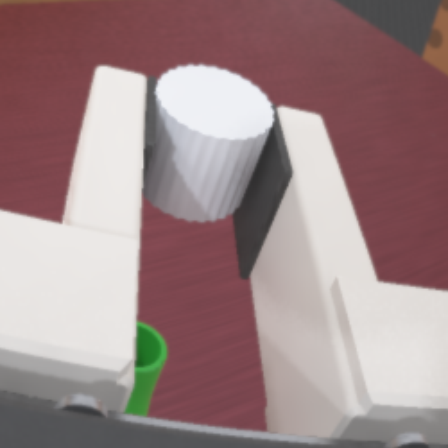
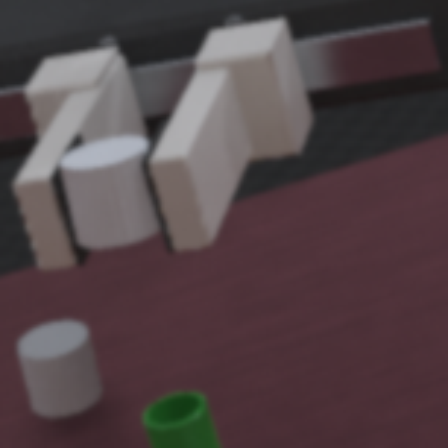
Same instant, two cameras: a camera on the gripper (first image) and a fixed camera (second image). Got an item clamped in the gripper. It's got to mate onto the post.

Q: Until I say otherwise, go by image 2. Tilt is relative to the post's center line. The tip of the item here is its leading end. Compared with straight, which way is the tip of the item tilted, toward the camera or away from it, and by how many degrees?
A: Toward the camera, 5°

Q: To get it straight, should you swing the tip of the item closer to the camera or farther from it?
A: farther

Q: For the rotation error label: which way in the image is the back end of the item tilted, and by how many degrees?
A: Right, 3°

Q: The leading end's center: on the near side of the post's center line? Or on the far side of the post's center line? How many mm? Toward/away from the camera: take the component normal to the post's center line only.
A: 0 mm
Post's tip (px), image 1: [133, 345]
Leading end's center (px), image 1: [188, 181]
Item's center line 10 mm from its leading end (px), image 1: [202, 140]
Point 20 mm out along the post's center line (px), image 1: [155, 283]
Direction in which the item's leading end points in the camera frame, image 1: [-0.23, 0.82, 0.53]
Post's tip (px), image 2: [174, 409]
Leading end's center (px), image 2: [122, 230]
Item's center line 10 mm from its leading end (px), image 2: [112, 189]
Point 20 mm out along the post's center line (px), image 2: [152, 333]
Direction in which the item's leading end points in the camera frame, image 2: [0.21, 0.96, 0.17]
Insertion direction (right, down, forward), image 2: [0.25, 0.93, 0.26]
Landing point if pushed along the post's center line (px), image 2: [175, 409]
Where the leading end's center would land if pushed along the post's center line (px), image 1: [132, 345]

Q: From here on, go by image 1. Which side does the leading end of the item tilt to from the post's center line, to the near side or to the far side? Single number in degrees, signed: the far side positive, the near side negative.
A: +6
